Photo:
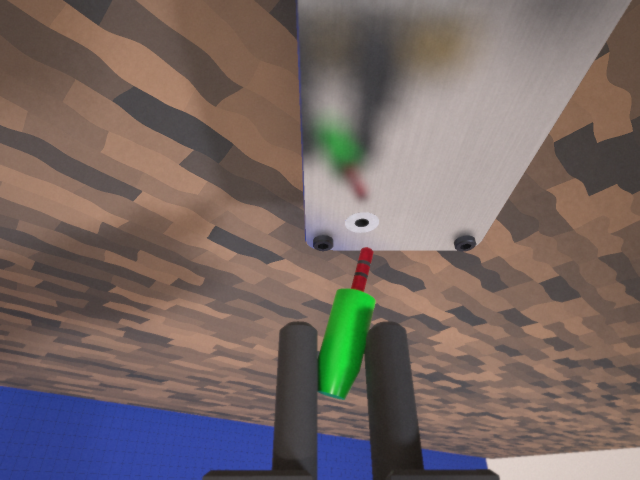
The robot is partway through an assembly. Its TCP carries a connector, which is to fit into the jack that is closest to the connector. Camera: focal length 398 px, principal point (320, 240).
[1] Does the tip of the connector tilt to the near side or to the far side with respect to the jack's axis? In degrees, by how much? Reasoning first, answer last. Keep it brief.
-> If it were straight, the connector would be seen about 58° from end-on
It's seen about 63° from end-on
Its back end leans 63 - 58 = 5° to the far side, so its tip points to the near side
=> Near side, 5°
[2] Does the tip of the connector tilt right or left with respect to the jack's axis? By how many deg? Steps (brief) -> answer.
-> Tip at (367, 249)
30 mm back along its center line: (340, 359)
If it were straight, that would be at (376, 360)
The difference has a component of 37.2 px left
At about 4.31 px/mm, that's 37.2 / 4.31 = 8.6 mm
Its back end leans asin(8.6 / 30) = 17° that way, so its tip points right
=> Right, 17°
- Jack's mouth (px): (361, 222)
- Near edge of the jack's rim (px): (361, 218)
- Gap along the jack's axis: 8.9 mm
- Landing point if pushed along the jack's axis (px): (365, 222)
